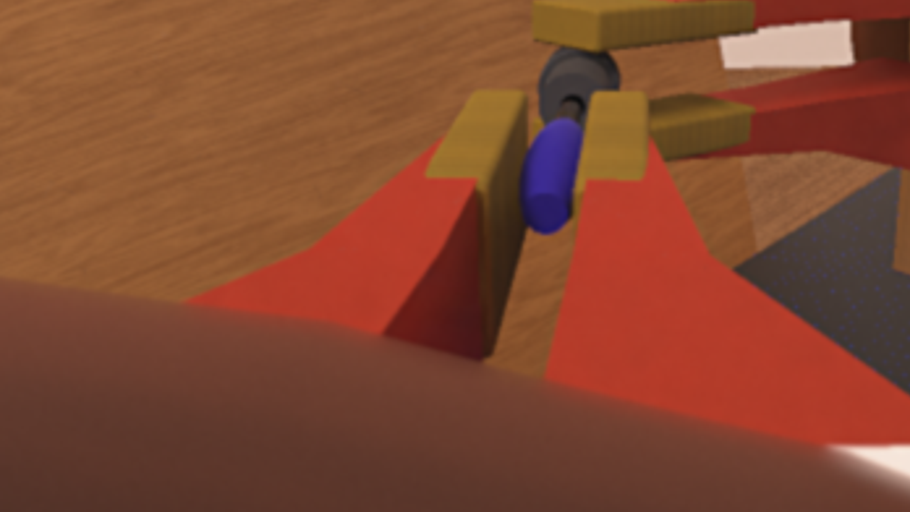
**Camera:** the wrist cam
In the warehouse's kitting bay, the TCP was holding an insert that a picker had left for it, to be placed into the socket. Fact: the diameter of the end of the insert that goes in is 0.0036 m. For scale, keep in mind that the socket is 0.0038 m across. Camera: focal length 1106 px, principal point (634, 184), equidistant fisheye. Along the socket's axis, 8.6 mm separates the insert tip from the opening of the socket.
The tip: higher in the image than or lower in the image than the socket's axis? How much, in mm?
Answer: 1.0 mm higher
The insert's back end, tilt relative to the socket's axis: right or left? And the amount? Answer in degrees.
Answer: 0°
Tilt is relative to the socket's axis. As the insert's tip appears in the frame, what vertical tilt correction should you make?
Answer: Tip tilted down
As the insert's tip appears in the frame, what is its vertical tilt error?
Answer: Tip tilted up
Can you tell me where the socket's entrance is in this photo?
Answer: (573, 107)
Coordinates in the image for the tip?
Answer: (570, 112)
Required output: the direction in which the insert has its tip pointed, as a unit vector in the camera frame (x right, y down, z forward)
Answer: [0.00, -0.31, 0.95]
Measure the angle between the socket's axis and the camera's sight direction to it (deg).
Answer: 12
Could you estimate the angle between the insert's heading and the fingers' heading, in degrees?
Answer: 0
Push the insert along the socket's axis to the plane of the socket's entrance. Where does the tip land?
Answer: (573, 100)
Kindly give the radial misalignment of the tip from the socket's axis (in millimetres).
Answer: 1.0
